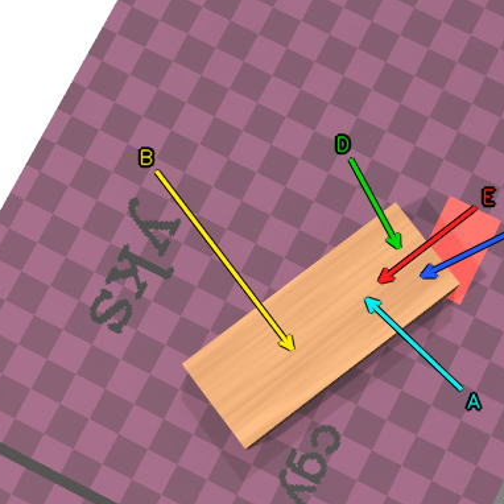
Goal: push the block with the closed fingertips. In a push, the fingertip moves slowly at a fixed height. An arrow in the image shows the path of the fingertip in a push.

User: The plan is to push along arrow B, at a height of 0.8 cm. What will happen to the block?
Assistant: It slides, and turns counterclockwise by about 30° (seen from above).
